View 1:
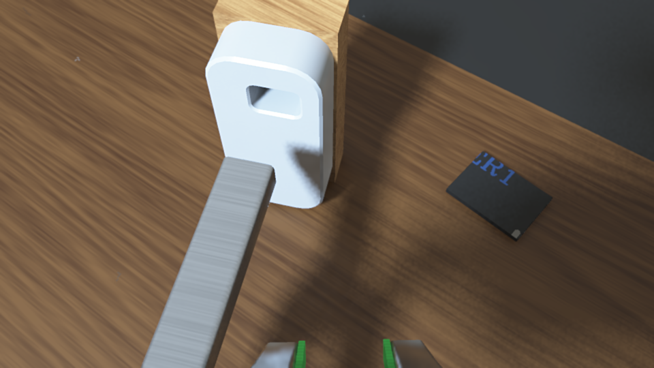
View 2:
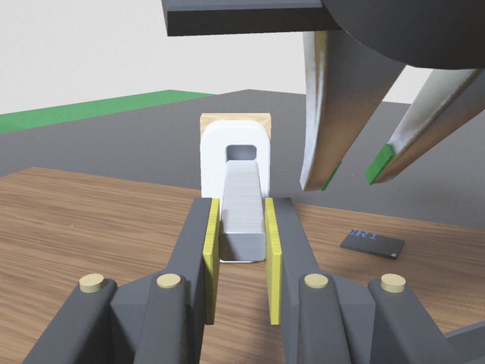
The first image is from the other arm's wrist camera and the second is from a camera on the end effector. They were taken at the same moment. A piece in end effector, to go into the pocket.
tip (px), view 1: (250, 169)

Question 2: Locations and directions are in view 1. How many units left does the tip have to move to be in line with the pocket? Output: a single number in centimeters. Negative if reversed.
0.0
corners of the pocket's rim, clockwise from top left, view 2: (226, 145), (257, 145), (256, 167), (226, 167)

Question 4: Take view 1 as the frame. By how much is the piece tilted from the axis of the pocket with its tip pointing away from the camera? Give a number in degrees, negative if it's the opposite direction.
0
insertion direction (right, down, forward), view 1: [0.23, -0.82, 0.52]
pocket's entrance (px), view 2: (241, 156)
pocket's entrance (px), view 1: (274, 102)
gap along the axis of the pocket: 2.4 cm
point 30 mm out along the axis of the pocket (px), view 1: (243, 187)
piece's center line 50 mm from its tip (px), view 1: (185, 347)

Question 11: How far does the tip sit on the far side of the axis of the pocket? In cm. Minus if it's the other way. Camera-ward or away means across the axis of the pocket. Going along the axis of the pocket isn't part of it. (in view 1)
0.0
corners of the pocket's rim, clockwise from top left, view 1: (247, 85), (299, 95), (300, 119), (251, 109)
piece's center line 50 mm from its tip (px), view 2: (242, 213)
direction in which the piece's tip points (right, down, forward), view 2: [0.00, -0.32, 0.95]
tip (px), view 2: (242, 170)
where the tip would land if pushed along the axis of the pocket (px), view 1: (275, 102)
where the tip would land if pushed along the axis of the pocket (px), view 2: (242, 156)
